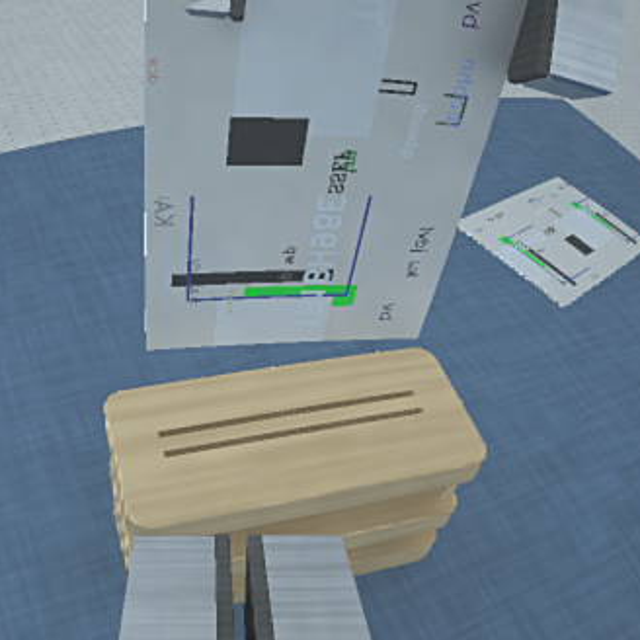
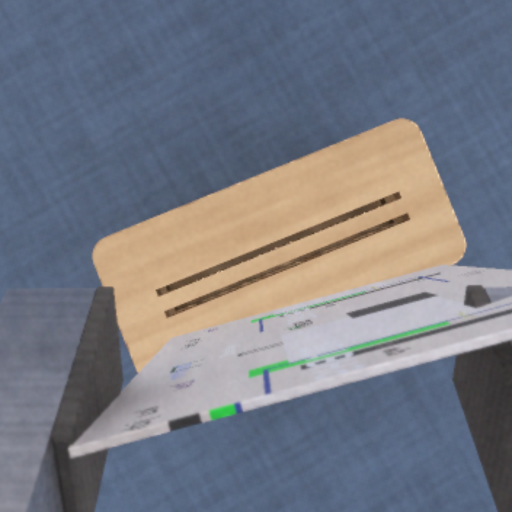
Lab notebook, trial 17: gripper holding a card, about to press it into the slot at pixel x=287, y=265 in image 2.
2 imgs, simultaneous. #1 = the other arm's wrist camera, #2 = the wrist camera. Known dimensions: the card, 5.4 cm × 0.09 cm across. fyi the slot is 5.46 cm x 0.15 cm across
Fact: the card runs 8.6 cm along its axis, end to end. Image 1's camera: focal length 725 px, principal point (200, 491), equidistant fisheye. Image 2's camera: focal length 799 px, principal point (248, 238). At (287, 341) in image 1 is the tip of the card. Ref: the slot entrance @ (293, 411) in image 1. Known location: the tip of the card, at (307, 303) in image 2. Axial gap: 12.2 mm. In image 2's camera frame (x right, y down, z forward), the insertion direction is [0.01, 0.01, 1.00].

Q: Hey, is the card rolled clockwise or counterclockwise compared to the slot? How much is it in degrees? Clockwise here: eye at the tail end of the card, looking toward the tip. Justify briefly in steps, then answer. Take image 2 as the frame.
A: Across its tip, its midline runs from (179, 337) to (436, 268)
Matched to the slot, that would run from (184, 353) to (430, 253)
So it's rolled about 7° clockwise
Answer: clockwise, 7°
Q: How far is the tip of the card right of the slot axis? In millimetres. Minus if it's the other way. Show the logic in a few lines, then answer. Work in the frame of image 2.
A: Tip at (307, 303), slot at (287, 265)
Gap along the axis ≈ 12.2 mm
Pushed straight in, it lands at (303, 299)
Its miss has a component of 16.3 px right
Scale that way ≈ 4.81 px/mm
Offset = 16.3 / 4.81 = 3.4 mm
Answer: 3.4
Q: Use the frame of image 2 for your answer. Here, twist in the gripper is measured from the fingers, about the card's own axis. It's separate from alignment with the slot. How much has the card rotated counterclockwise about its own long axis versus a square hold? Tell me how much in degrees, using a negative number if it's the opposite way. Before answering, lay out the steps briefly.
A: Across its tip, its midline runs from (179, 337) to (436, 268)
Square in the fingers, that would run from (174, 303) to (440, 303)
So it's rolled about 15° counterclockwise
Answer: 15
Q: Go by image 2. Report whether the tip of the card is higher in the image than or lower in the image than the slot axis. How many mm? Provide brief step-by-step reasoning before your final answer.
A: Tip at (307, 303), slot at (287, 265)
Gap along the axis ≈ 12.2 mm
Pushed straight in, it lands at (303, 299)
Its miss has a component of 34.0 px down in the image
Scale that way ≈ 4.81 px/mm
Offset = 34.0 / 4.81 = 7.1 mm
Answer: lower, 7.1 mm
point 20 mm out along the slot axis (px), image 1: (309, 340)
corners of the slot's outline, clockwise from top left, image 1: (161, 430), (409, 390), (412, 395), (163, 437)
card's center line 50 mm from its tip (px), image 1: (330, 106)
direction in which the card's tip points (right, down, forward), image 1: [-0.05, 0.55, 0.84]
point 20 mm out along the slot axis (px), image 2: (291, 267)
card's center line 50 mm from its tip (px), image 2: (333, 329)
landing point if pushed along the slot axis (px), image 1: (279, 383)
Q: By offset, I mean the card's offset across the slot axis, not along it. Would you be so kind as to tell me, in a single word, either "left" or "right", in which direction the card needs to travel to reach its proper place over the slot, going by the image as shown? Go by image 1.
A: right
